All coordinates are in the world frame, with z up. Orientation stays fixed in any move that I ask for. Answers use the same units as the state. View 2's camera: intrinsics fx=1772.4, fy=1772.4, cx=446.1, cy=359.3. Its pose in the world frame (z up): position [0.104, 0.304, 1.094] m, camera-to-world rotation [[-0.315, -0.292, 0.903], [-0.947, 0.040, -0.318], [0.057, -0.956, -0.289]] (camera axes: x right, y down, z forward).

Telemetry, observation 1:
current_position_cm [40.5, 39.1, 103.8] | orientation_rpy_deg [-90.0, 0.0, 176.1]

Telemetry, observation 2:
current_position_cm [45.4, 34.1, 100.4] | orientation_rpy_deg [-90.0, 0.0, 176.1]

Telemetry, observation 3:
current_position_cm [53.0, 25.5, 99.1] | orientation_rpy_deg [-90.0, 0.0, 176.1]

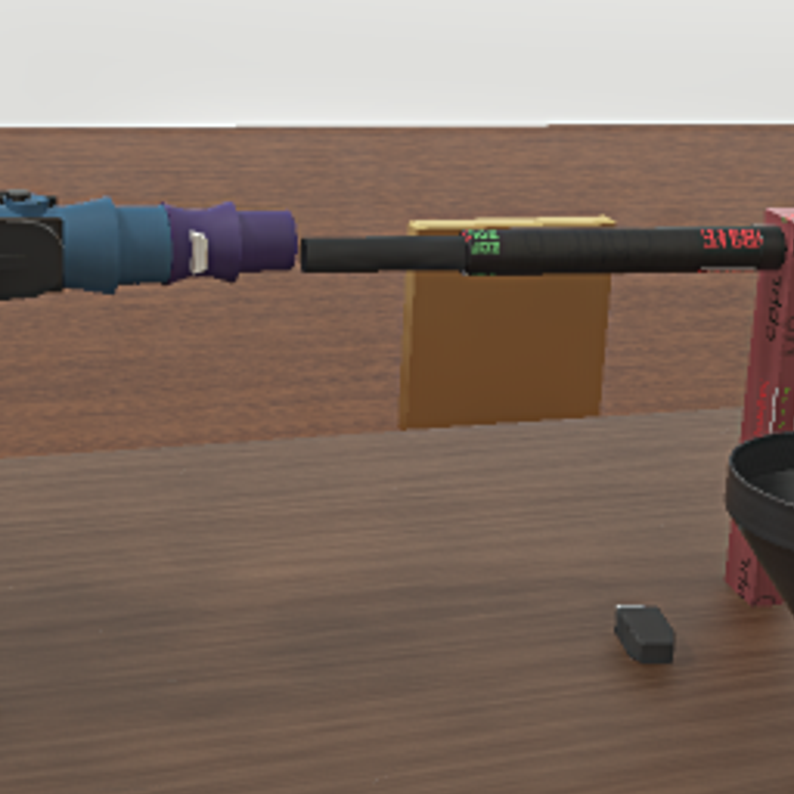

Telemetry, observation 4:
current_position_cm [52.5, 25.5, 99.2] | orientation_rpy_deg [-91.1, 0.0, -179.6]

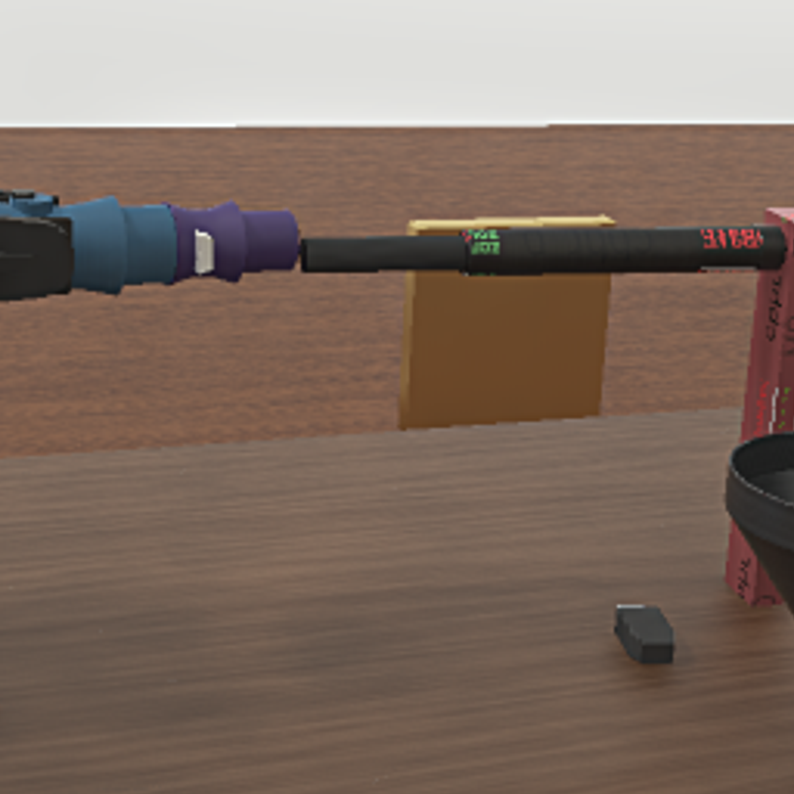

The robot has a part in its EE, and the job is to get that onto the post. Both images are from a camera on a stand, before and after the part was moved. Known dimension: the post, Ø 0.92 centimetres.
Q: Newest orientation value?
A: [-91.1, 0.0, -179.6]

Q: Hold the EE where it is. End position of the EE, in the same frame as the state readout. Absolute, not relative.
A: [52.5, 25.5, 99.2]

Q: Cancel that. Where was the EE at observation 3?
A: [53.0, 25.5, 99.1]

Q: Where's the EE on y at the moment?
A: 25.5
